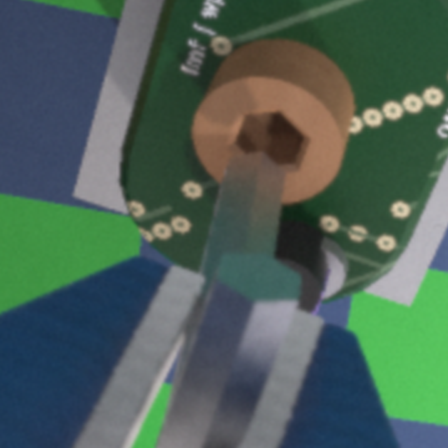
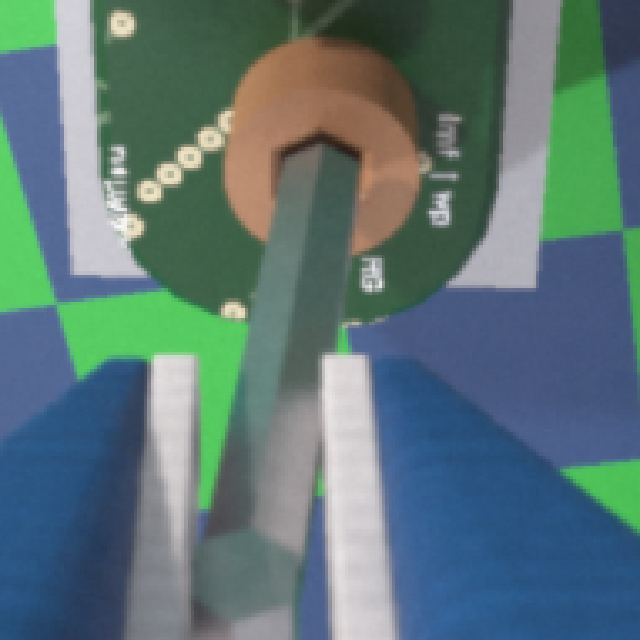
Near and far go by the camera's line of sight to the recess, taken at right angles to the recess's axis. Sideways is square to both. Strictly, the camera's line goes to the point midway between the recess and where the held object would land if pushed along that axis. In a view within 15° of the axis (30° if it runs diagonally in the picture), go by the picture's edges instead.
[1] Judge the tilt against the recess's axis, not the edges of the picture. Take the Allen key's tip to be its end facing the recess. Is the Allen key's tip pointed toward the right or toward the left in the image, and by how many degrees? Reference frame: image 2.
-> Toward the right, 5°
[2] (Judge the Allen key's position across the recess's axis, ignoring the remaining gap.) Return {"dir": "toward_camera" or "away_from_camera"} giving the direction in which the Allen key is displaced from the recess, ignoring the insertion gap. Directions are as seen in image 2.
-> {"dir": "toward_camera"}
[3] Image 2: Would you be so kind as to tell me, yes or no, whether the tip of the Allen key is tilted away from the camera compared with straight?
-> No
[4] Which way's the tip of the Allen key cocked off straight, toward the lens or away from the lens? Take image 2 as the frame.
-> Toward
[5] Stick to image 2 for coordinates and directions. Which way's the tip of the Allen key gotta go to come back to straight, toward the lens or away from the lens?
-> Away
